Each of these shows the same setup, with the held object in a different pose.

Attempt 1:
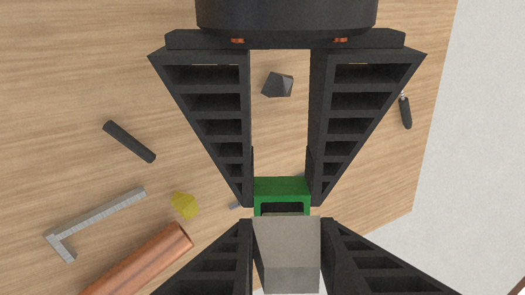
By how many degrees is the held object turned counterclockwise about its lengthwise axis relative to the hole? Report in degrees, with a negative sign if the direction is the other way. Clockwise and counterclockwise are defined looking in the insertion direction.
0

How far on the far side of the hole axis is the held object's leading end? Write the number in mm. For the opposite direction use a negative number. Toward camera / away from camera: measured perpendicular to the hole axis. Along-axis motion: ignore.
0.0

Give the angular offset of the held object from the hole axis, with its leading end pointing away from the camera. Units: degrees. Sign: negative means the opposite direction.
0

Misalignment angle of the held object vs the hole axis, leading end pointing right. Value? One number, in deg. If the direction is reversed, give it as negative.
0

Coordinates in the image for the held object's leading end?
(283, 221)

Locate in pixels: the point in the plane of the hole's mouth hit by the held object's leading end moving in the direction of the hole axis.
(282, 211)

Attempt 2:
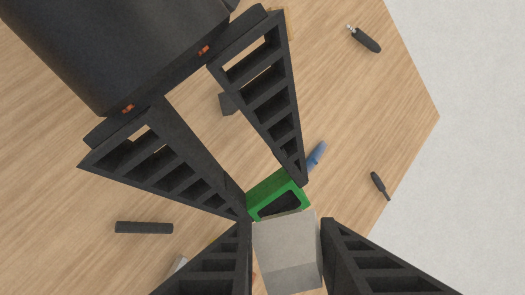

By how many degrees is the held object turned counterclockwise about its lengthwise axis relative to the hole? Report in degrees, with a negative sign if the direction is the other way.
-21

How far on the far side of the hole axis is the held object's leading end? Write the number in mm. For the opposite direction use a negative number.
0.3

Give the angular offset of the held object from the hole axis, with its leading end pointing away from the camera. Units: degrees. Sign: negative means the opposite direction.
-2

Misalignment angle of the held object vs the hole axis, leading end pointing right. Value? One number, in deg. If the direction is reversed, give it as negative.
5

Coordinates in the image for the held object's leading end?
(283, 221)

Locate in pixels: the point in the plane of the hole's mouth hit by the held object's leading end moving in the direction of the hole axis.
(279, 209)

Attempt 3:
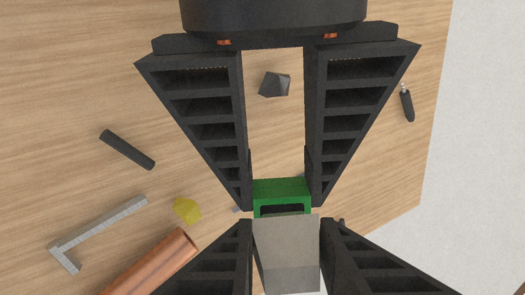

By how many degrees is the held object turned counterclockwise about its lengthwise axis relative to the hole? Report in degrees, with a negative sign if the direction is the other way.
1

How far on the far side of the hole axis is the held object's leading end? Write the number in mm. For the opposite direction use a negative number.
0.5

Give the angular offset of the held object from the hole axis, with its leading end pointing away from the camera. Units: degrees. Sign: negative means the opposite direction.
0

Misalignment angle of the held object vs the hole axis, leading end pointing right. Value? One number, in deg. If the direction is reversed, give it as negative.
0

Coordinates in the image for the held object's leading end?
(283, 221)

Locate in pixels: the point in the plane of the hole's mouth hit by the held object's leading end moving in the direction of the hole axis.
(282, 215)

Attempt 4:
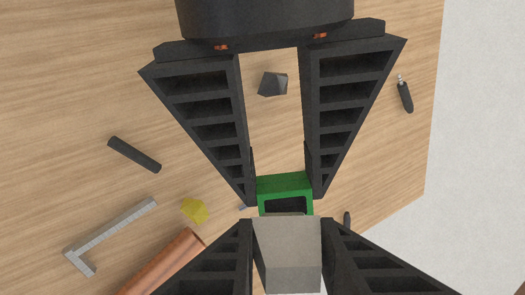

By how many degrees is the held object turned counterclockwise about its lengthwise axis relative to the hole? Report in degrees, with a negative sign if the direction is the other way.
-6

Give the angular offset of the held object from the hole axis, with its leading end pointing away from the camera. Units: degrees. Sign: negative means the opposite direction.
0

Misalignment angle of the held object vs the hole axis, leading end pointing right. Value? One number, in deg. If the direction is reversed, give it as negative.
-1

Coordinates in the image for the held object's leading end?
(282, 221)

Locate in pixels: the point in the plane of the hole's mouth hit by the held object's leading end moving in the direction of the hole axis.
(280, 207)

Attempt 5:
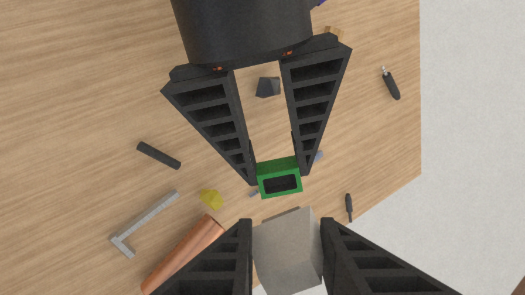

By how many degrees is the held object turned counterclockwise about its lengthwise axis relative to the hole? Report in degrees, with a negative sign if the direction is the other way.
13

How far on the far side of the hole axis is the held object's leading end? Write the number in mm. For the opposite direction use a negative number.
-7.8

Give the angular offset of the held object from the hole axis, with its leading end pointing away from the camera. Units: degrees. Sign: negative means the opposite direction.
0

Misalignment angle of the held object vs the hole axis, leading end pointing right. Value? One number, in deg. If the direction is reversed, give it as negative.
1

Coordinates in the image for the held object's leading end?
(284, 220)

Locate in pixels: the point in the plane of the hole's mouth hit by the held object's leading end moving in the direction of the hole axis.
(277, 172)
